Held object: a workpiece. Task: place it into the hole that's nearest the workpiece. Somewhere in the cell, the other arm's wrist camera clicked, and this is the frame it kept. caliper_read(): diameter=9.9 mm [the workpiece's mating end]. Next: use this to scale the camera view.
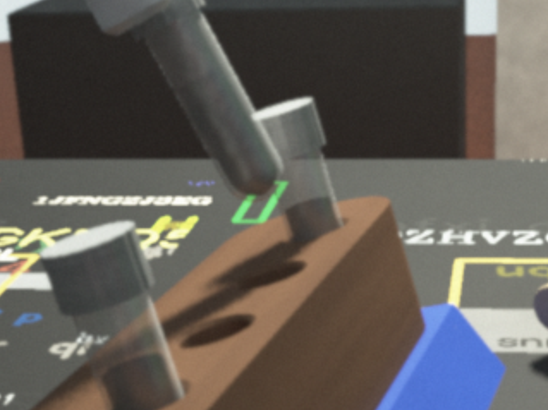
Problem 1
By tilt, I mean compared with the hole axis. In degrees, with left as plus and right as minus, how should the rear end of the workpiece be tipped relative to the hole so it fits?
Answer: -11°

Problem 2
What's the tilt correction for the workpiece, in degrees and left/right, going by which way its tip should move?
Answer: 11° left

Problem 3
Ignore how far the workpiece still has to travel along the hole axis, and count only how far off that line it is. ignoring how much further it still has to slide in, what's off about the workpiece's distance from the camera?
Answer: it's too far

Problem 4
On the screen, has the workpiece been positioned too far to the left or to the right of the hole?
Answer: It has been positioned too far to the right.
